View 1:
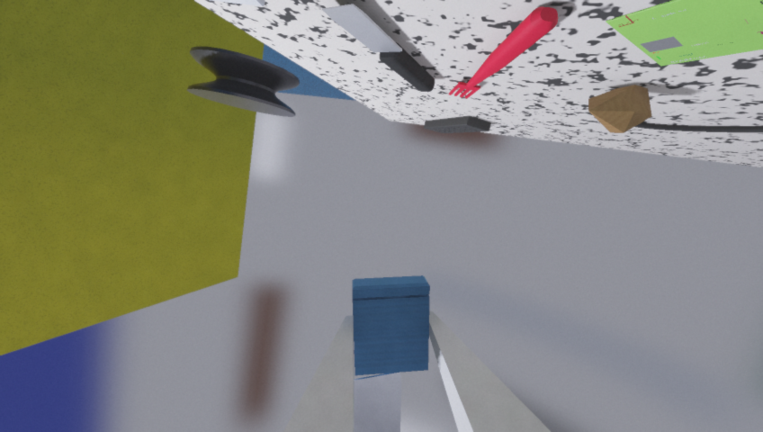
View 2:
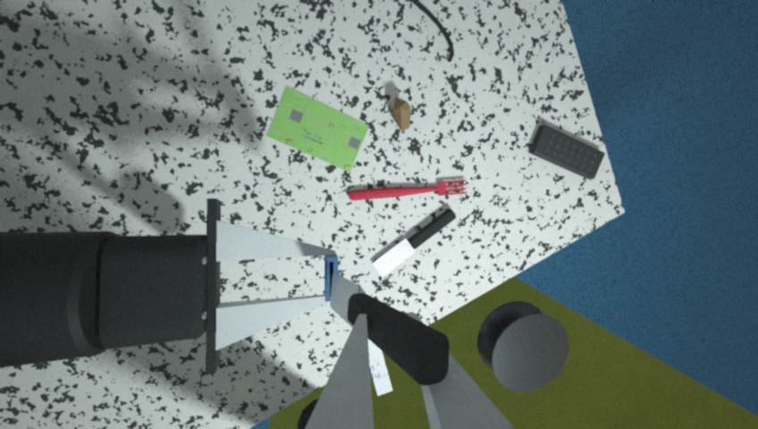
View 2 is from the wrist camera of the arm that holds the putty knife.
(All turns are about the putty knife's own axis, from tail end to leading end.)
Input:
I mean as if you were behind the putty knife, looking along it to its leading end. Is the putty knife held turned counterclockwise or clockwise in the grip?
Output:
Clockwise

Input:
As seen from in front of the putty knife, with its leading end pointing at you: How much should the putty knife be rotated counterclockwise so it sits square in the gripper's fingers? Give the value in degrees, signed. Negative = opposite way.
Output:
-6

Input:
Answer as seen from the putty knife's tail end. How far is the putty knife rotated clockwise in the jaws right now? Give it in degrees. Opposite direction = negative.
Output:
6

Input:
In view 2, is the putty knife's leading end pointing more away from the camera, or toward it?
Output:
Away

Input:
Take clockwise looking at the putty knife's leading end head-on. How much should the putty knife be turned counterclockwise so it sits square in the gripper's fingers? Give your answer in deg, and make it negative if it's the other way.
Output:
-6
